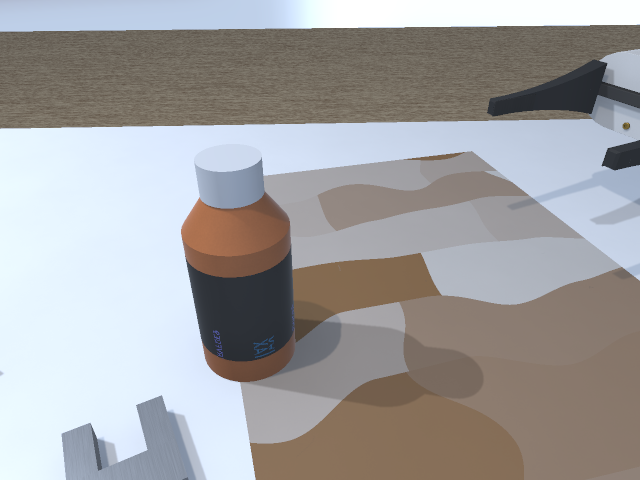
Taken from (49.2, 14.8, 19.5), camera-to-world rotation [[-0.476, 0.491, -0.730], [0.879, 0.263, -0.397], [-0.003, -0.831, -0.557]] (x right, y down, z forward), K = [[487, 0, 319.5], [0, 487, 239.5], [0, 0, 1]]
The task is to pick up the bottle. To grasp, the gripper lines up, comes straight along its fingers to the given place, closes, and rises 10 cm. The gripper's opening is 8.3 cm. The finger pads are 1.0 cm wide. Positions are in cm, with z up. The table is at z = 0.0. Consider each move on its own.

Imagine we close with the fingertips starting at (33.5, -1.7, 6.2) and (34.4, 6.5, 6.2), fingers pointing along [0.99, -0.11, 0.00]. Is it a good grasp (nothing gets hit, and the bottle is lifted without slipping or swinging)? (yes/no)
yes

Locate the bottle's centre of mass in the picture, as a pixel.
(242, 277)

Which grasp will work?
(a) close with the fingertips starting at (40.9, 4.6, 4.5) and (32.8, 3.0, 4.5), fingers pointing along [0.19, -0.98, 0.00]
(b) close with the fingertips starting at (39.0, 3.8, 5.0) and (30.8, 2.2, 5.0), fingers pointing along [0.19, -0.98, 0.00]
(b)

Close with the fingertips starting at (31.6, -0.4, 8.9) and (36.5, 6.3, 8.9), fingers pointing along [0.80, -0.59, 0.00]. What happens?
It slips out of the fingers as they lift.
